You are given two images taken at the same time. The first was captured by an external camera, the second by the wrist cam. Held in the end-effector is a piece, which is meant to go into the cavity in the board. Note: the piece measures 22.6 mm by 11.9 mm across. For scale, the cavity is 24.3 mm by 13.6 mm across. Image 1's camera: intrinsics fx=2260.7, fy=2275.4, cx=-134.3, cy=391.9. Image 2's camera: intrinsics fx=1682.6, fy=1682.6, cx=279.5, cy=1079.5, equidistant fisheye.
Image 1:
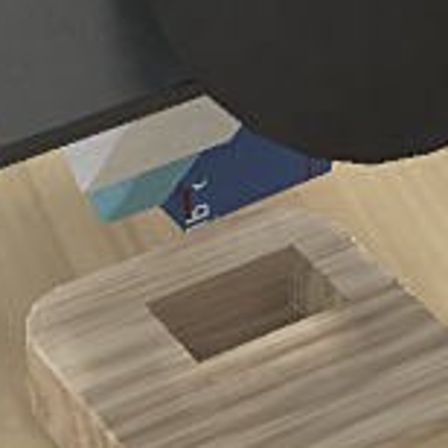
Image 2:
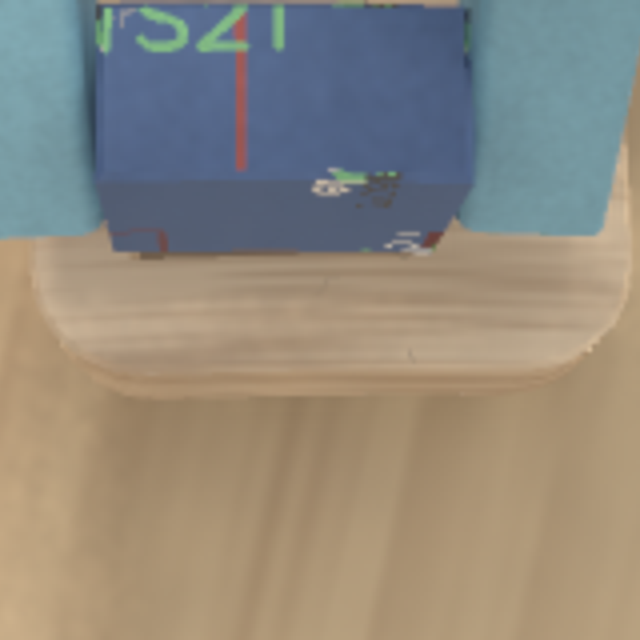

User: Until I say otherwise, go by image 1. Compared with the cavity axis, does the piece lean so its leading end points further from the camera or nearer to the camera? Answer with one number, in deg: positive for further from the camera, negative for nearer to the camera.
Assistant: -0.1
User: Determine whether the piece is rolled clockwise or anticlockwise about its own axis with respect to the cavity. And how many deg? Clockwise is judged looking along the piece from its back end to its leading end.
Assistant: 0.9 deg clockwise
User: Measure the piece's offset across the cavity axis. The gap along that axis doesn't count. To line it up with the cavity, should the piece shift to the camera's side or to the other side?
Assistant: the camera's side
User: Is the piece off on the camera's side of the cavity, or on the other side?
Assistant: the other side
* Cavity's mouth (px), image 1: (247, 302)
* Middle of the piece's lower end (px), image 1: (234, 180)
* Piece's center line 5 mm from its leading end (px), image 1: (234, 150)
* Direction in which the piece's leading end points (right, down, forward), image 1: [0.12, 0.72, 0.68]
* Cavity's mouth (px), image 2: (277, 178)
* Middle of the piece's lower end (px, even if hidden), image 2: (272, 174)
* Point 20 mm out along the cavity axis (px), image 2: (276, 100)
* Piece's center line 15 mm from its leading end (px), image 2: (281, 115)
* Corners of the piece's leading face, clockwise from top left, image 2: (121, 107), (421, 108), (423, 247), (121, 247)
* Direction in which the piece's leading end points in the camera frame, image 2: [-0.04, -0.27, 0.96]
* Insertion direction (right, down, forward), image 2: [0.00, -0.24, 0.97]
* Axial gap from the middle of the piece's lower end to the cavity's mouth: 17.5 mm
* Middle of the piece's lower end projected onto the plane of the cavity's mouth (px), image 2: (273, 234)
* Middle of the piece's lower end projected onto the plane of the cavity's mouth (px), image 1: (229, 280)
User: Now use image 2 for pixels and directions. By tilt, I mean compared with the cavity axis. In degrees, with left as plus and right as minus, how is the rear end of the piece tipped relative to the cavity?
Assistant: -2.4°
